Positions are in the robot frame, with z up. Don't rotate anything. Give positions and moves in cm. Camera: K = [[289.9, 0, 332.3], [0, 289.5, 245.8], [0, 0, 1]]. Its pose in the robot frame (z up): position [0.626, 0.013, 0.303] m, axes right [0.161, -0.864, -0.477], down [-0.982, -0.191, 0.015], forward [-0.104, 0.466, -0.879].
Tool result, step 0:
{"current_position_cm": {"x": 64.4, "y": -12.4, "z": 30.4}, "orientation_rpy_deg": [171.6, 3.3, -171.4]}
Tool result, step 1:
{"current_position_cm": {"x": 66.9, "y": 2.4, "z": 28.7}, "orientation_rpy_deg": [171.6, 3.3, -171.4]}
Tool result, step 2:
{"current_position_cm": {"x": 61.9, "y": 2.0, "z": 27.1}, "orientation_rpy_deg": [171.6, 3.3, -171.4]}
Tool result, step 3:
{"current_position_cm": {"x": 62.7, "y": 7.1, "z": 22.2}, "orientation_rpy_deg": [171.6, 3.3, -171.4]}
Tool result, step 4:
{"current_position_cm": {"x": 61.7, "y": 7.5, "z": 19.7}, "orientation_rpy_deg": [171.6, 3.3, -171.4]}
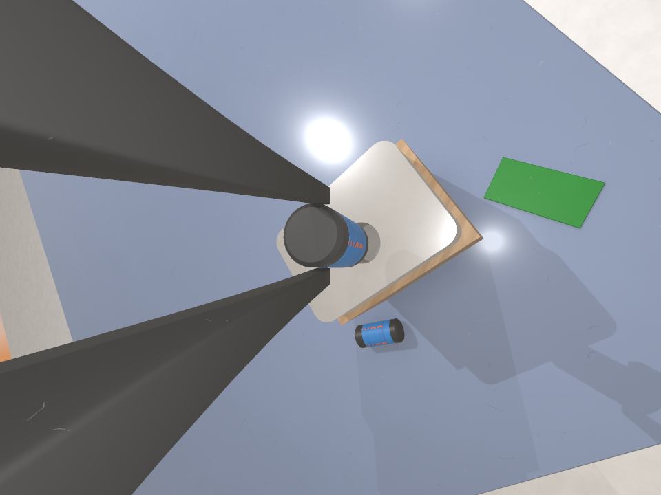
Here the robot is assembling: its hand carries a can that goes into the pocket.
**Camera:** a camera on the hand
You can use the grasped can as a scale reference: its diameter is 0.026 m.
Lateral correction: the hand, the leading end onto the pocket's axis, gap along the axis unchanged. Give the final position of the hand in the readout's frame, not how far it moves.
{"x": 61.7, "y": 7.9, "z": 19.7}
